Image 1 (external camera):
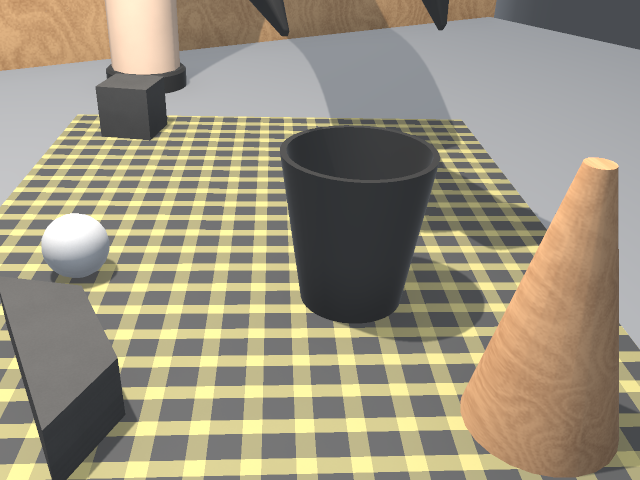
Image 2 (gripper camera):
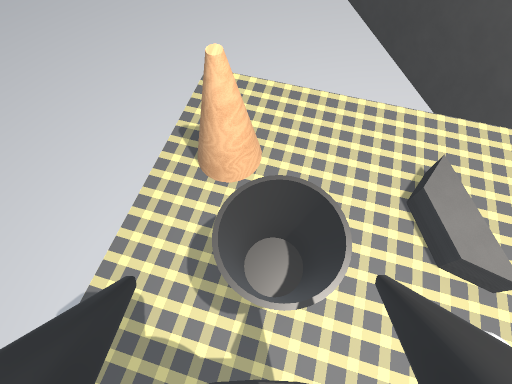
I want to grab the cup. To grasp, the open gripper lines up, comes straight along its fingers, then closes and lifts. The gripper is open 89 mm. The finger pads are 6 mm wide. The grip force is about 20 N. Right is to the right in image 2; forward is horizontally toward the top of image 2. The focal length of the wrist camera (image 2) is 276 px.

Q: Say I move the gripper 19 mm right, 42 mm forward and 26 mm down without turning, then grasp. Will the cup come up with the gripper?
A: No

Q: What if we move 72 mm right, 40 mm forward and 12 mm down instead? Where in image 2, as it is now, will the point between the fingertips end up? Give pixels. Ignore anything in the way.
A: (408, 197)

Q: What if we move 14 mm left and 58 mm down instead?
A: (230, 298)

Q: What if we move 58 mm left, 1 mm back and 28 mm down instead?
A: (129, 292)

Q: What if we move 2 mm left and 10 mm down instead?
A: (250, 284)

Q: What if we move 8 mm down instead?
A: (255, 283)

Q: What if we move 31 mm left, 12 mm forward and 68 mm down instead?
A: (205, 278)

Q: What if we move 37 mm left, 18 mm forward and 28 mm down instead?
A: (180, 252)
